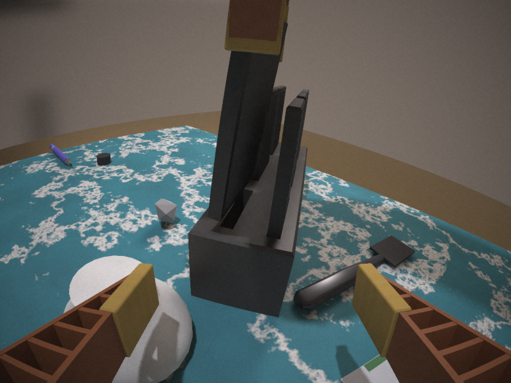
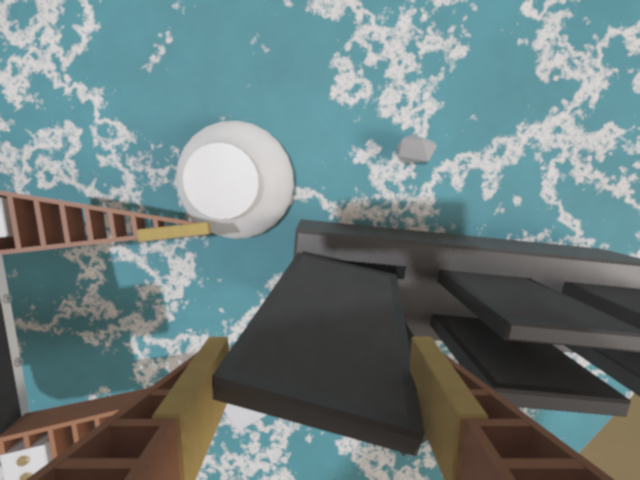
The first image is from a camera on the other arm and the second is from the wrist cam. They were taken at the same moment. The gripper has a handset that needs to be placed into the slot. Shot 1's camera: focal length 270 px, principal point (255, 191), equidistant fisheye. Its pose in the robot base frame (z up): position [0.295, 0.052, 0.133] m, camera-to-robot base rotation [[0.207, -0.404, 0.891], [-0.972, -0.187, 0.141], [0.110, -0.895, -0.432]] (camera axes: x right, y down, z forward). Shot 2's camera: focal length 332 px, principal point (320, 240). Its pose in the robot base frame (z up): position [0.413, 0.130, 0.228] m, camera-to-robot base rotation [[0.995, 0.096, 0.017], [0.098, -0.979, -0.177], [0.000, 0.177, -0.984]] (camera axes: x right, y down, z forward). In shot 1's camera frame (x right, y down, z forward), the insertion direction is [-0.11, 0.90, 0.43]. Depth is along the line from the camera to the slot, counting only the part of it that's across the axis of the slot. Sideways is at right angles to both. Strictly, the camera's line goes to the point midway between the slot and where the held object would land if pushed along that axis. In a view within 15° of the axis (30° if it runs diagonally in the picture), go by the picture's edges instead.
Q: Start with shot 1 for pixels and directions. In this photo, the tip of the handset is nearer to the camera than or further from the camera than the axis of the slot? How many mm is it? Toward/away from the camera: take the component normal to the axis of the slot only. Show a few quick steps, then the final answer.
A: Shot 1: leading end at (233, 195), slot at (238, 206)
Shot 2: leading end at (345, 268), slot at (358, 268)
Let g be the gap along the axis, d the offset away from shot 1's camera, and s the offset to the right in shot 1
s ≈ -3.9 mm
In shot 1 it looks 6.0 mm out along the axis: 0.87 g + 0.49 d + 0.01 s = 6.0
In shot 2 it looks -6.4 mm across the axis (right is positive): 0.96 d - 0.28 s = -6.4
Solving: g = 11.3 mm, d = -7.8 mm
Answer: 7.8 mm nearer
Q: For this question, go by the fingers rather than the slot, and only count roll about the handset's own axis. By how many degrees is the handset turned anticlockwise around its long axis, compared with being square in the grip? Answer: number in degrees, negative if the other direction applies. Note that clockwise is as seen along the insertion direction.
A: -11
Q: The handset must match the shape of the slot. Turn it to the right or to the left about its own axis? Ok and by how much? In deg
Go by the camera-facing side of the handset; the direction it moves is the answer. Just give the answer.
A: 6° right
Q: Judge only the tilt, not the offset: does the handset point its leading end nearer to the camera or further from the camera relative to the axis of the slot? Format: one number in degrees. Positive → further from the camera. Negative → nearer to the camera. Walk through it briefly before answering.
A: If it were straight, the handset would be seen about 63° from end-on
It's seen about 54° from end-on
Its rear end leans 63 - 54 = 9° nearer to the camera, so its leading end points further from the camera
Answer: 9
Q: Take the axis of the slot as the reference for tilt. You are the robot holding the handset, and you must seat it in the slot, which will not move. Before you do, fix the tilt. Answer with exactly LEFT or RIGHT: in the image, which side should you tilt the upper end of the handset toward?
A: LEFT
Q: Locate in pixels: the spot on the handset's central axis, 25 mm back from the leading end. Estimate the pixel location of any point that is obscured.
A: (239, 158)
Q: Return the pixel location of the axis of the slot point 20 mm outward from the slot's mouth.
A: (241, 177)
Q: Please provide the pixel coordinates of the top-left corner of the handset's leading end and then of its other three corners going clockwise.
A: (244, 175), (251, 177), (218, 221), (210, 218)
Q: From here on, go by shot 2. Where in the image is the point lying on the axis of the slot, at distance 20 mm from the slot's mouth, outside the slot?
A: (363, 279)
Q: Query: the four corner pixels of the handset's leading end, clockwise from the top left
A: (300, 253), (393, 275), (391, 284), (298, 262)
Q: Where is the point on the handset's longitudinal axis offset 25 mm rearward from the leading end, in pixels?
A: (340, 288)
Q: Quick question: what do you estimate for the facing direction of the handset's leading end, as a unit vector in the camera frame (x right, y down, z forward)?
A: [0.15, -0.27, 0.95]
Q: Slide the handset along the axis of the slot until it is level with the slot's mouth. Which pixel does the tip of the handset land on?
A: (343, 263)
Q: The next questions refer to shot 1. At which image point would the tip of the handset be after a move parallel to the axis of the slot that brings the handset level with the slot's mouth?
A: (231, 212)
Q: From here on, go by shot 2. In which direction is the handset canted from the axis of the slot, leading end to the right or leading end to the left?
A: Right
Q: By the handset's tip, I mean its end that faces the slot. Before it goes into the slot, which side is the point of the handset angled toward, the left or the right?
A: It's angled toward the right.
